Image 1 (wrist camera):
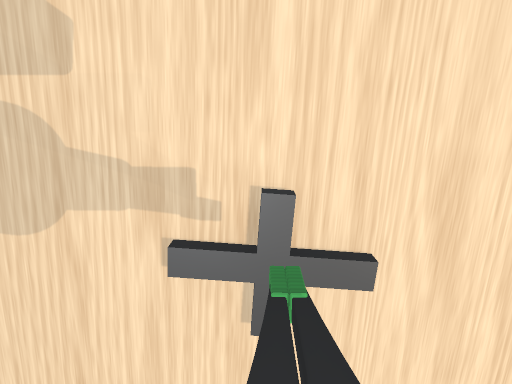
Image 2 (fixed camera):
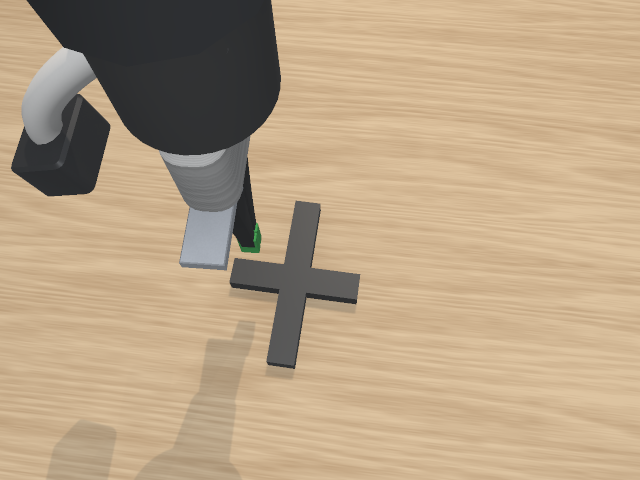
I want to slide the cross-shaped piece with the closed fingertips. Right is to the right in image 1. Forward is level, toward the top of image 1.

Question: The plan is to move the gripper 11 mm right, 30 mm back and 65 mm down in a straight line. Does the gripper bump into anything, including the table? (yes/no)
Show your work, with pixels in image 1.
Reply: Path of the gripper's tip: (284, 278) to (293, 269)
Height above the table: 63 mm to -2 mm
After 58 mm, a finger hits the cross-shaped piece at (301, 262).
Answer: yes
